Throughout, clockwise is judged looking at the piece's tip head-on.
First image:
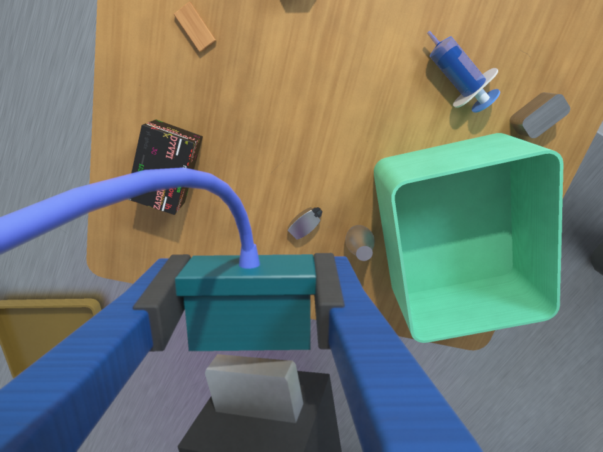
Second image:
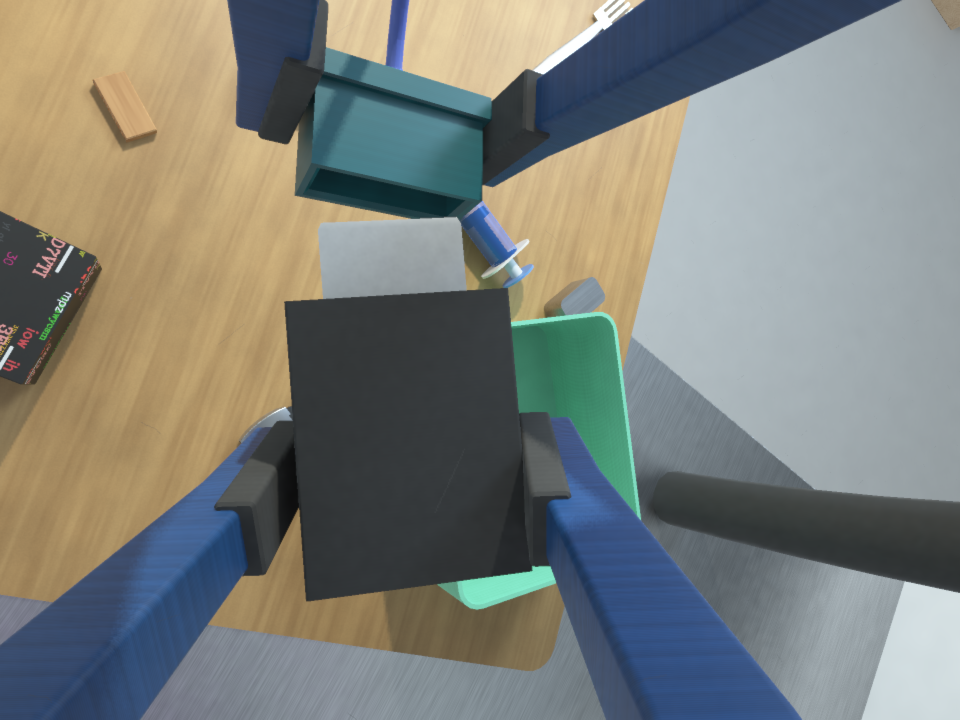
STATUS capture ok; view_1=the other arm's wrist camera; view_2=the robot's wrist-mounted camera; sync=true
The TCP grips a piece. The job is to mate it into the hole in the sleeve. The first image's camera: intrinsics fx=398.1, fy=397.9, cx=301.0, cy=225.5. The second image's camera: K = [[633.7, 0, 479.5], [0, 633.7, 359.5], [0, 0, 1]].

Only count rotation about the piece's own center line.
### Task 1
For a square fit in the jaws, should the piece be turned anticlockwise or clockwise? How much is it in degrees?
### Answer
9° clockwise
